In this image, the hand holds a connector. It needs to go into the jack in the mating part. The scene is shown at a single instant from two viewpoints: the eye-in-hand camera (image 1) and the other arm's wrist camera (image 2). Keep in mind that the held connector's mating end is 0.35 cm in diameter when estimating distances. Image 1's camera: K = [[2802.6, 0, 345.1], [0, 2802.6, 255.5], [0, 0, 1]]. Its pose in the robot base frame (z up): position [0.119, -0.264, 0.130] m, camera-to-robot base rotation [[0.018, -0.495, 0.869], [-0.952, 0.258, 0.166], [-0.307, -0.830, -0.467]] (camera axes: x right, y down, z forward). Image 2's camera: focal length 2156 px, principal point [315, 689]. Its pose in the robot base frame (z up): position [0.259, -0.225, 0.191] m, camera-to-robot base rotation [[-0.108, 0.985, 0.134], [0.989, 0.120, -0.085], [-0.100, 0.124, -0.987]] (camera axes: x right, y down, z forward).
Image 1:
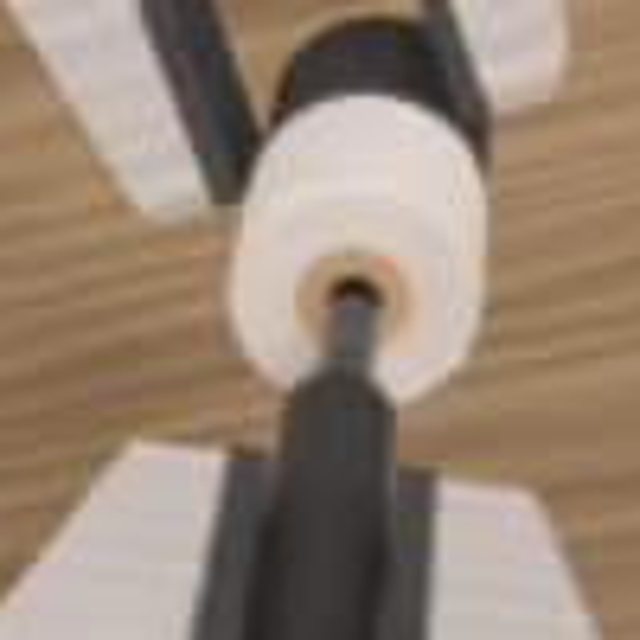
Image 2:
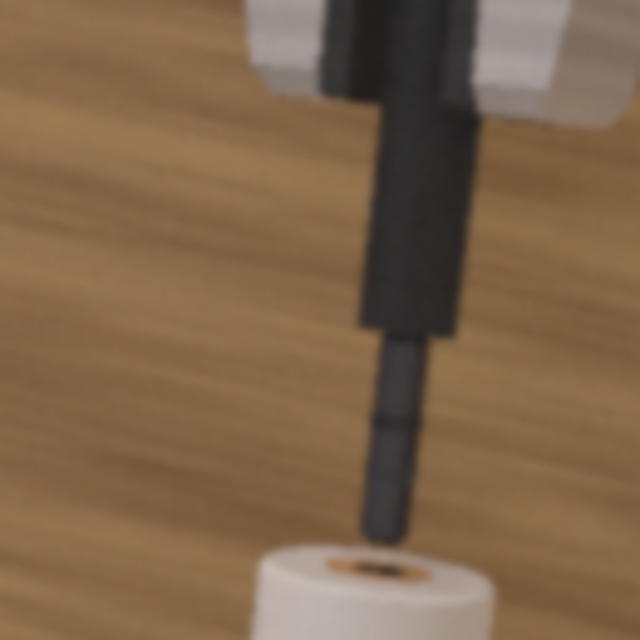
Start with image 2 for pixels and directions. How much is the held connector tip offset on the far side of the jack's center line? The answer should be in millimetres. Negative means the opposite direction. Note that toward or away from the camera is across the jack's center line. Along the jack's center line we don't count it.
0.1
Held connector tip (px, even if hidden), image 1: [352, 315]
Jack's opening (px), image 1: [353, 301]
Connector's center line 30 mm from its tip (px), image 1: [320, 560]
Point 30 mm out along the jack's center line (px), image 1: [319, 542]
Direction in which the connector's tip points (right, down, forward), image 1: [0.06, -0.41, 0.91]
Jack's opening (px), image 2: [378, 570]
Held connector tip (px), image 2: [382, 541]
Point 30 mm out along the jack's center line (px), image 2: [435, 111]
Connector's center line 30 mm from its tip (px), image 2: [435, 80]
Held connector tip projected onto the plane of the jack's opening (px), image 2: [379, 570]
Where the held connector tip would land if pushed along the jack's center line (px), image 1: [354, 302]
